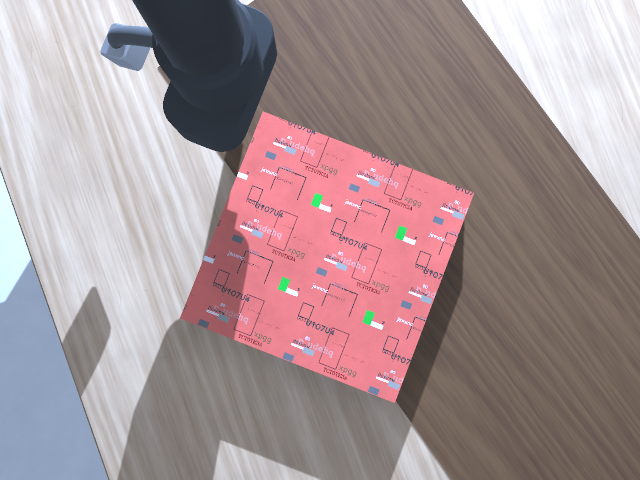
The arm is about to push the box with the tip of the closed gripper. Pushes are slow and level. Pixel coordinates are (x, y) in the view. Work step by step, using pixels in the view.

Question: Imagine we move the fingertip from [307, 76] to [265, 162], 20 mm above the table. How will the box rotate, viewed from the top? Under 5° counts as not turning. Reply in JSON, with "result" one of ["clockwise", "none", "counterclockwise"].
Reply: Center of mass: [327, 256]
Looking along the push, its line passes 88 mm right of the center of mass.
Pushing on the right turns it counterclockwise.
Answer: {"result": "counterclockwise"}
